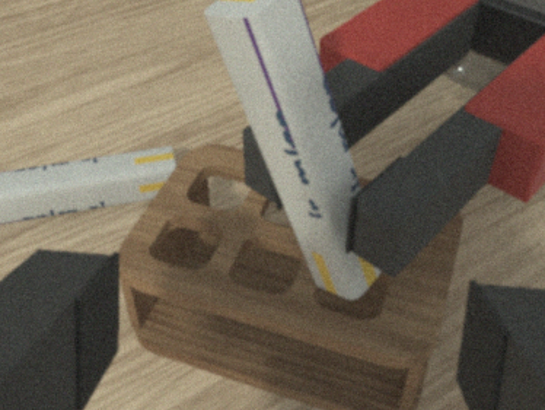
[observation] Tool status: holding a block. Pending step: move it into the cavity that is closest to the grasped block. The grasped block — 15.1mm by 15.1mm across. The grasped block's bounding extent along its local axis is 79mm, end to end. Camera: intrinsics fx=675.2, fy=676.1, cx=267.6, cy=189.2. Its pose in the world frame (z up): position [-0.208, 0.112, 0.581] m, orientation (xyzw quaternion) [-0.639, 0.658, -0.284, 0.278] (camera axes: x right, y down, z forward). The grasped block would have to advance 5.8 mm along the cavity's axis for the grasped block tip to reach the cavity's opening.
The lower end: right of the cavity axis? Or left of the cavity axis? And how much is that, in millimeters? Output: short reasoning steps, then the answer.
Lower end at (350, 273), cavity at (352, 288)
Gap along the axis ≈ 5.8 mm
Pushed straight in, it lands at (348, 287)
Its miss has a component of 3.8 px left
Scale that way ≈ 3.77 px/mm
Offset = 3.8 / 3.77 = 1.0 mm
Answer: left, 1.0 mm
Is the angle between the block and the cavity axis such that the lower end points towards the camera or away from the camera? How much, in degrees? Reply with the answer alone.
towards, 2 deg
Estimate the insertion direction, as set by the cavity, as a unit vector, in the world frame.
[0.00, 0.00, -1.00]
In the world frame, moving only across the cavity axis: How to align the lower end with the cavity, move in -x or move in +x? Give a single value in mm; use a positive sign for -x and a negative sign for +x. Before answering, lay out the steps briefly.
Move right ≈ 1.0 mm, along [-0.21, -0.98, 0.00]
Move away from the camera ≈ -0.1 mm, along [0.98, -0.21, 0.00]
x: 1.0 × -0.21 + -0.1 × 0.98 = -0.3 mm
Answer: 0.3
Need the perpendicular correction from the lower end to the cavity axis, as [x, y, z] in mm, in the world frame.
[-0.3, -1.0, 0.0]
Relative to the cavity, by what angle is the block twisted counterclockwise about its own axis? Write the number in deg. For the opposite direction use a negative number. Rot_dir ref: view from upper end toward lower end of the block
-22
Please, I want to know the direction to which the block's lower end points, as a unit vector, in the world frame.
[-0.11, -0.31, -0.94]
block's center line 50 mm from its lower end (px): (293, 118)
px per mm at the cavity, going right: 3.8
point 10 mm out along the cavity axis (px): (355, 263)
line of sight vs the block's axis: 46 deg
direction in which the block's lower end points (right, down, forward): [0.32, 0.75, 0.57]
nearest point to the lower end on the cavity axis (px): (354, 274)
